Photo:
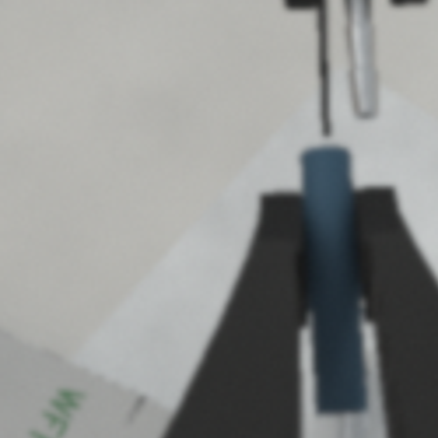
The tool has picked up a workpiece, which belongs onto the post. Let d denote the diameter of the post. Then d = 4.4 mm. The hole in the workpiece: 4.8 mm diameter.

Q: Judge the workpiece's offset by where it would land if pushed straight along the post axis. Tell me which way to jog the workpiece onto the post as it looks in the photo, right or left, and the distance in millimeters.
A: Right, 6.0 millimeters

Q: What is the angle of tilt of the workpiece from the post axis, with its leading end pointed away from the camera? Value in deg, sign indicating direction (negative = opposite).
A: 0

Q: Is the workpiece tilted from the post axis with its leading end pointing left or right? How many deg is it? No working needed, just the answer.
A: 0°
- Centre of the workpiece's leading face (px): [325, 152]
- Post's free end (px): [366, 115]
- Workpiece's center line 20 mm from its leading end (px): [334, 294]
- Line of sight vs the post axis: 73°
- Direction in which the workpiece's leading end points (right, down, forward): [-0.08, -0.98, 0.19]
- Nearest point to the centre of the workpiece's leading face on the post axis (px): [368, 142]
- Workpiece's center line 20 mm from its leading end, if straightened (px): [334, 294]
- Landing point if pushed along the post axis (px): [323, 126]
